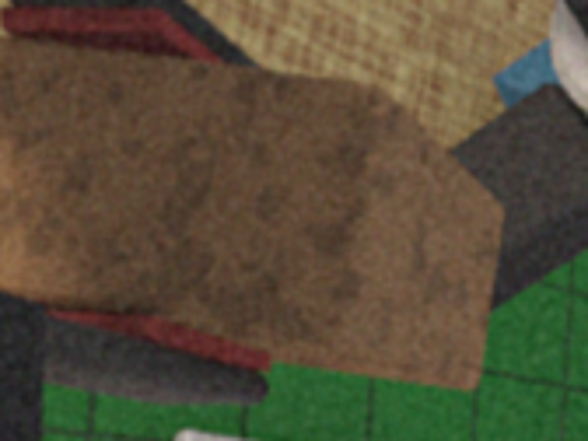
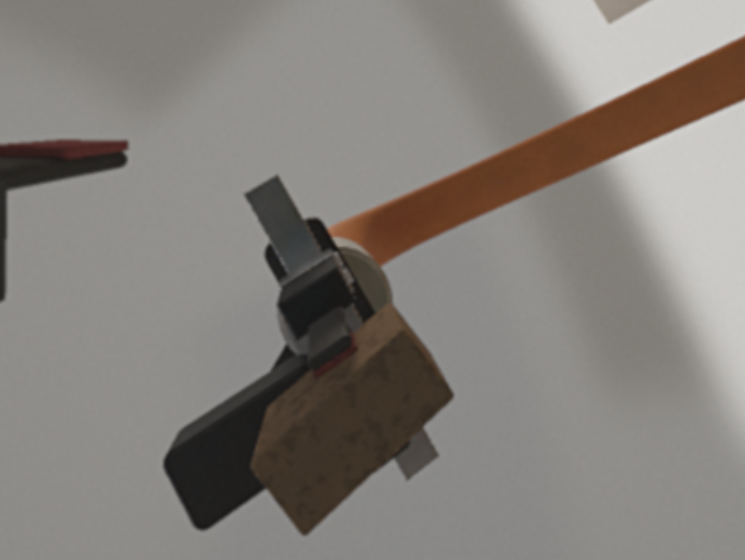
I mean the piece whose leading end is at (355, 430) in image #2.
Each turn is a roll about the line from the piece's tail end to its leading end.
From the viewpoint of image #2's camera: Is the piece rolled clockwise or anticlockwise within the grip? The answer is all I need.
Anticlockwise
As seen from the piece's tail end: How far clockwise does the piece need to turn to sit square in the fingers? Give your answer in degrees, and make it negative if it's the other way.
-8
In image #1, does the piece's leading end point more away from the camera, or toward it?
Away
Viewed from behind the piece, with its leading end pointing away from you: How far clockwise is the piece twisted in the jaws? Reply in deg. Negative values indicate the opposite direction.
8
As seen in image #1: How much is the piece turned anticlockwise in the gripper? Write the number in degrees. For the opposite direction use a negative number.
-8
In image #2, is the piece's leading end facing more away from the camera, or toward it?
Toward
